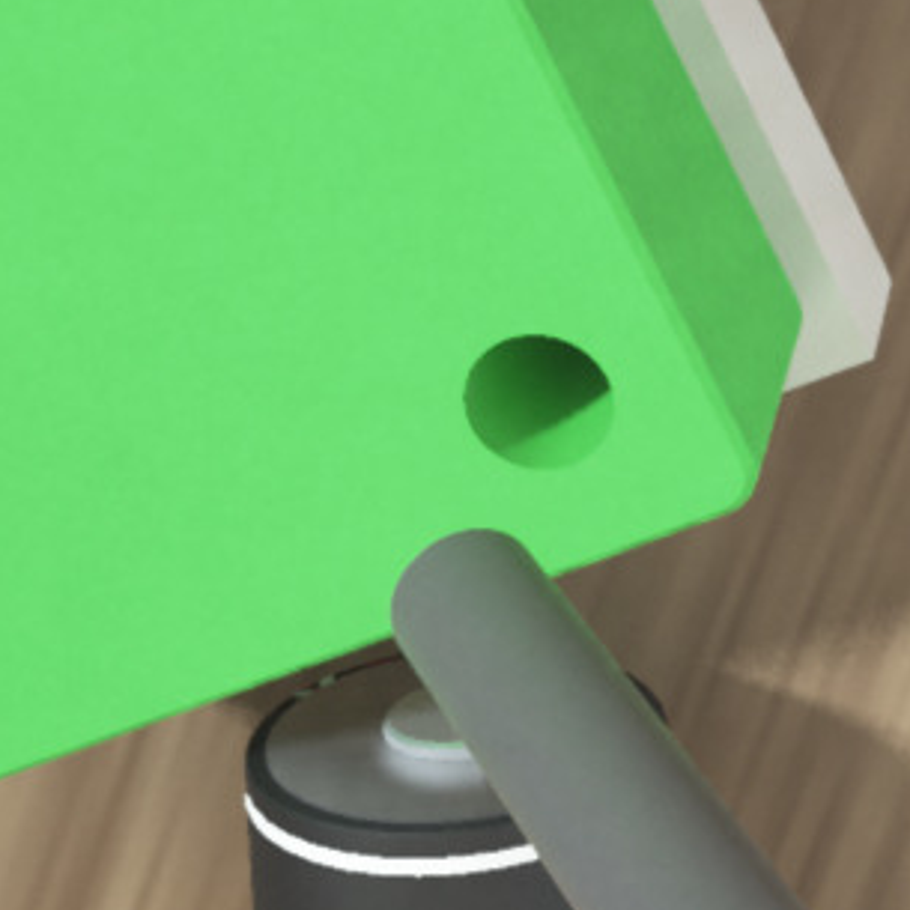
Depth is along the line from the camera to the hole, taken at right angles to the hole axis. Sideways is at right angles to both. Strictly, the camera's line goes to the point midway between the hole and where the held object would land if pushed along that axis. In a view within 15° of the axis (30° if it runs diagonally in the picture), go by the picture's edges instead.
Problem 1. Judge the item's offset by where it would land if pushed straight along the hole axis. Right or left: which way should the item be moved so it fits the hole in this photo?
left
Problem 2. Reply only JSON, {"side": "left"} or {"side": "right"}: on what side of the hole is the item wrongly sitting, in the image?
{"side": "right"}
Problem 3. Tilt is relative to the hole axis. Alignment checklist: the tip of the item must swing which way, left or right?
right
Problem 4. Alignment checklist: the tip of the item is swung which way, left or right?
left
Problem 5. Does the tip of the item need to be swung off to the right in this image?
Yes.
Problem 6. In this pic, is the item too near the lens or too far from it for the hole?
Too far
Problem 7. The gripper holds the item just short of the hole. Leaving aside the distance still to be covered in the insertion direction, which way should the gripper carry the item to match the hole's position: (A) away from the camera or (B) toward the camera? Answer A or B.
B
